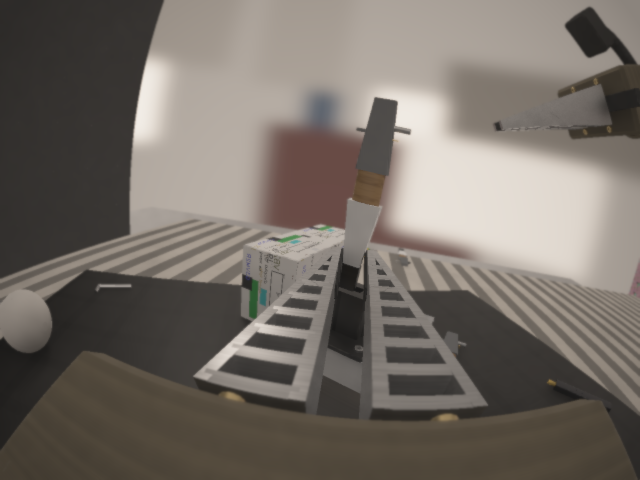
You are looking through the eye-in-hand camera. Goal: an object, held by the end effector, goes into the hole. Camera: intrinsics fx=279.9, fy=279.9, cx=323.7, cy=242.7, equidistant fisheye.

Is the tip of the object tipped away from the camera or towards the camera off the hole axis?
away
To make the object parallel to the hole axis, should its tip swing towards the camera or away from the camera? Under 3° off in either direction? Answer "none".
towards
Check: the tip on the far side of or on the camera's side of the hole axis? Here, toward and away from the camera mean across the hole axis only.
camera's side
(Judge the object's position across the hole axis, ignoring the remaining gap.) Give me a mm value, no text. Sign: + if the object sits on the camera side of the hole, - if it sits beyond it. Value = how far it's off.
6.8
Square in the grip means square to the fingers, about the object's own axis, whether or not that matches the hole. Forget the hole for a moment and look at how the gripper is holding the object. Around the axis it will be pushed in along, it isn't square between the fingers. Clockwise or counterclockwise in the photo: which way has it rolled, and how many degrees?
clockwise, 16 degrees
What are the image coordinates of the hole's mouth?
(353, 288)
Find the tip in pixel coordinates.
(345, 286)
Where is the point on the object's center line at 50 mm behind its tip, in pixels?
(370, 181)
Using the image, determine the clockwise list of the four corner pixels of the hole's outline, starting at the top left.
(342, 286), (347, 283), (365, 289), (360, 293)
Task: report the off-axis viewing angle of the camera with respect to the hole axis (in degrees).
68°
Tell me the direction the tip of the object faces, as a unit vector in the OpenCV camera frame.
[-0.18, 0.93, 0.33]
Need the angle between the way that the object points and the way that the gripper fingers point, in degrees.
96°
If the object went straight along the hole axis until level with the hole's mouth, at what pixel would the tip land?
(344, 292)
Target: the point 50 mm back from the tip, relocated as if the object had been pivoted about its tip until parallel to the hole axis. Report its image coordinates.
(363, 179)
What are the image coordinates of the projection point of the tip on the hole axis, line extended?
(354, 283)
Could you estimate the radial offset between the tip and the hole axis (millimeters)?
7.8 mm
